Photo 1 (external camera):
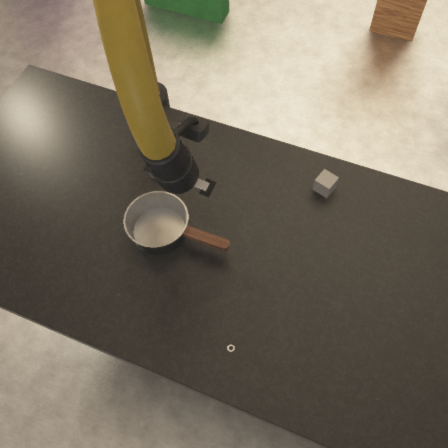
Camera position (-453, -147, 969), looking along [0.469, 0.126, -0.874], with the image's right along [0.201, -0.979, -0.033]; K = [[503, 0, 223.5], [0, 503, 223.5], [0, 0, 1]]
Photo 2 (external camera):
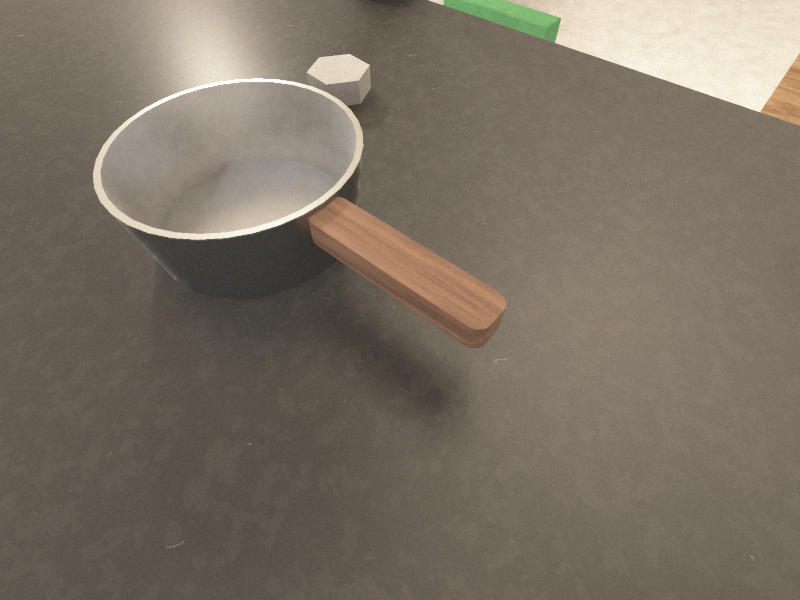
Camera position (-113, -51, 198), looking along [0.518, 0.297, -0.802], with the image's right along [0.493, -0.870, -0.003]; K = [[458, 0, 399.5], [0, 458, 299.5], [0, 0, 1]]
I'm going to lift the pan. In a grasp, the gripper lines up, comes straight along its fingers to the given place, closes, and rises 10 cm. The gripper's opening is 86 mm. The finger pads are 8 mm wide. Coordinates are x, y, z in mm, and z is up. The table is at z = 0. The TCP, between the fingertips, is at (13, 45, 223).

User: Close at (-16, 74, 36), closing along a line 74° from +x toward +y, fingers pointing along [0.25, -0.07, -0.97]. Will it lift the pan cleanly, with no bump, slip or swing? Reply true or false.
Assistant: false

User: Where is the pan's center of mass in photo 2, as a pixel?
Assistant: (257, 200)
